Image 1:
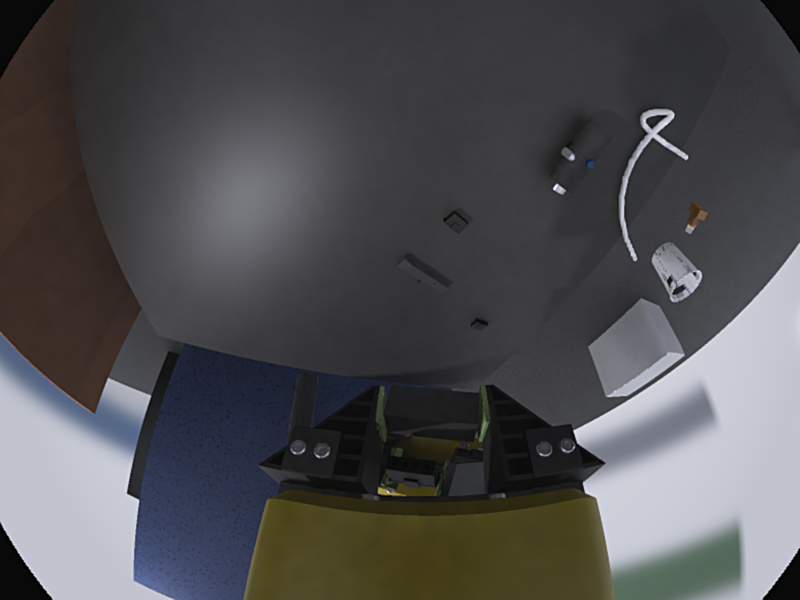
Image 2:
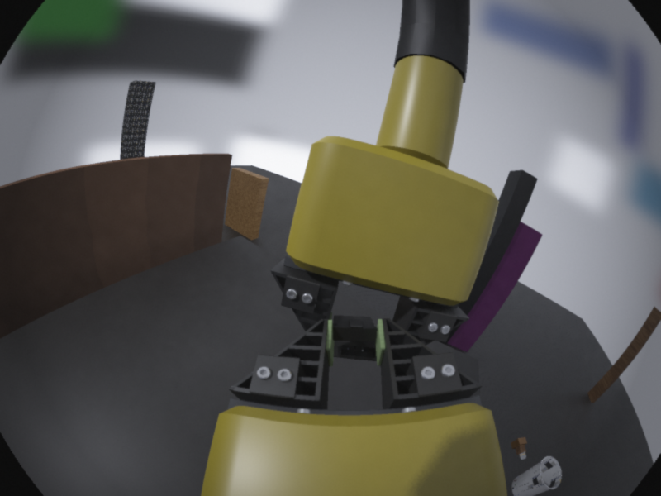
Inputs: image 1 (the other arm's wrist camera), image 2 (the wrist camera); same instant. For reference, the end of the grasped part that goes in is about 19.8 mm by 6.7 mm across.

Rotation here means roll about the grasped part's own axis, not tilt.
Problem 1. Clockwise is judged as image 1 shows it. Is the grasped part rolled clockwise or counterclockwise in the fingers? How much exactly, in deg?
6.2° counterclockwise

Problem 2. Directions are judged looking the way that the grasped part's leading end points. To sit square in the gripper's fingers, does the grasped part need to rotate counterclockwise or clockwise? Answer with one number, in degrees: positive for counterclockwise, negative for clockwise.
6.2
